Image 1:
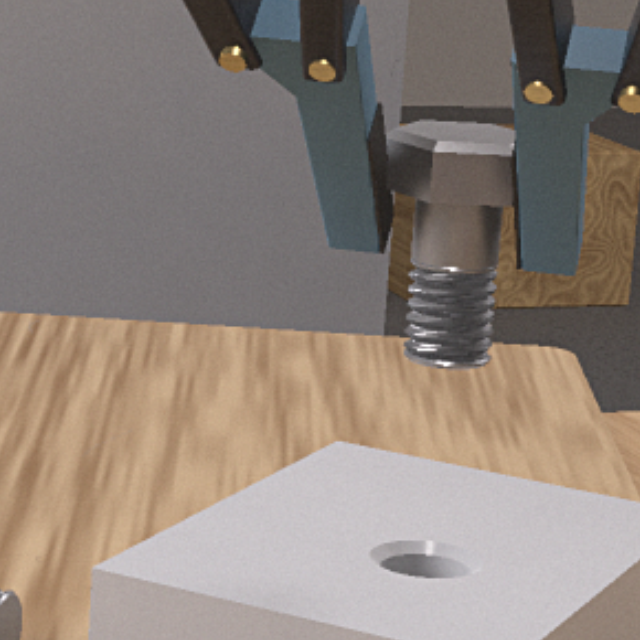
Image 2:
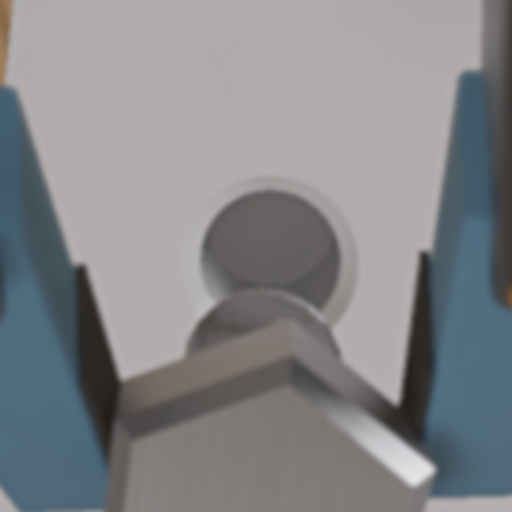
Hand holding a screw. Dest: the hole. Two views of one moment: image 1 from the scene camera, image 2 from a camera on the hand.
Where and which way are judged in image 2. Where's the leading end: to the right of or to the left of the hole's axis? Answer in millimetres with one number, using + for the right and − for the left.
-0.9

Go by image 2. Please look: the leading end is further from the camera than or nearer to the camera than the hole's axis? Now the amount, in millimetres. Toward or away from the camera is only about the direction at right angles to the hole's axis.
1.0 mm nearer

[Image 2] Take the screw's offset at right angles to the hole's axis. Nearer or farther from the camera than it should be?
nearer

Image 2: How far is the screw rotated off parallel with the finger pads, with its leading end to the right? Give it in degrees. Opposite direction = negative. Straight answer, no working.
0

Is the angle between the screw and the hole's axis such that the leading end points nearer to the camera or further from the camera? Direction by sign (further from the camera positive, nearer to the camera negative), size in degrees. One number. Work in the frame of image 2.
0
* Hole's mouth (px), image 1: [426, 558]
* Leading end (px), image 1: [446, 358]
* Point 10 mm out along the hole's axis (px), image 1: [430, 506]
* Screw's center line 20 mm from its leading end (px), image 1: [455, 249]
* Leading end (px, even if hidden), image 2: [262, 365]
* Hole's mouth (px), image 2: [270, 267]
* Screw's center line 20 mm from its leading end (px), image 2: [262, 439]
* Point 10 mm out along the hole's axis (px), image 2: [270, 292]
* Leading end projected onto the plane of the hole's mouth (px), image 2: [262, 258]
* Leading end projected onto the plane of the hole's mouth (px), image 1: [430, 561]

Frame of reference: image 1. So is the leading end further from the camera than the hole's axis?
No
